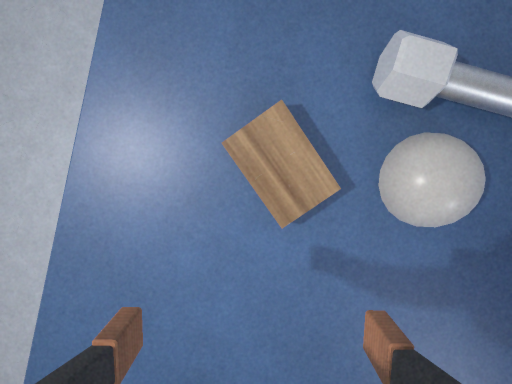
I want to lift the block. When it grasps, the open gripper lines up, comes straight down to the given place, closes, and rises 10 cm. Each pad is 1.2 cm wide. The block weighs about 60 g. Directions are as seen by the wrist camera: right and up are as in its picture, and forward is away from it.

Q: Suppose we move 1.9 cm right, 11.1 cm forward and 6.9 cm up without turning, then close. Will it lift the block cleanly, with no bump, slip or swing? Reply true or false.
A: true

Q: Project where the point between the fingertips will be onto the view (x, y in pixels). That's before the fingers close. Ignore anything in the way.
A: (279, 164)

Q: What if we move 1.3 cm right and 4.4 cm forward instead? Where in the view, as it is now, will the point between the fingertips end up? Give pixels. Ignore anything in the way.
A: (278, 287)

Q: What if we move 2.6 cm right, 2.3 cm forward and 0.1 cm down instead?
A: (312, 305)

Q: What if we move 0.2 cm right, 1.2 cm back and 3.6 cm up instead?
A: (259, 233)

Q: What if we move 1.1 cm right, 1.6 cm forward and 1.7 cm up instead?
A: (281, 269)

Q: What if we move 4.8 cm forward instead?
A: (254, 284)
